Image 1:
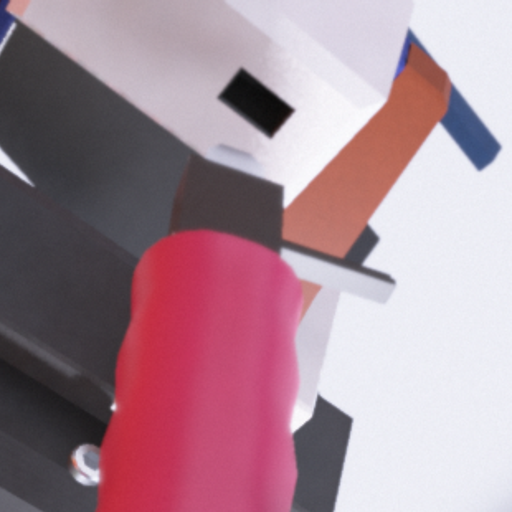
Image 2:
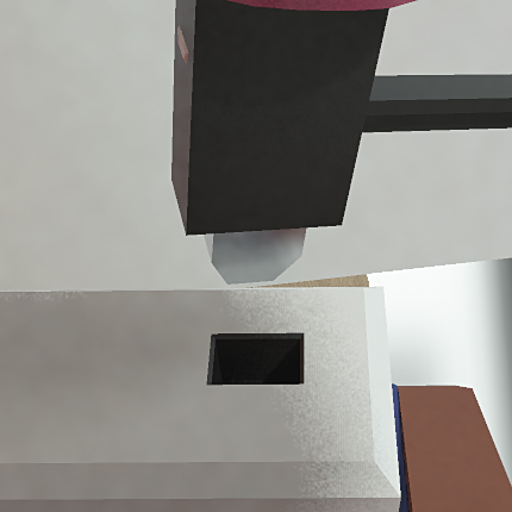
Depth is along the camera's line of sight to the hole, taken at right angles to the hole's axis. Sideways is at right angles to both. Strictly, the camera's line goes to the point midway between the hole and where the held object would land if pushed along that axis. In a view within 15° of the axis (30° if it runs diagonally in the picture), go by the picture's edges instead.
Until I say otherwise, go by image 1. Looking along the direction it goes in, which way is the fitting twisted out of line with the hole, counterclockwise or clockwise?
It's twisted 15° counterclockwise out of line.

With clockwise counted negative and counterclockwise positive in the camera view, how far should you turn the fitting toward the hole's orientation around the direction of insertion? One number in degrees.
-15°

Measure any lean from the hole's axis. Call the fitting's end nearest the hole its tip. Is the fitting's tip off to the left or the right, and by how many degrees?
The left, 10°
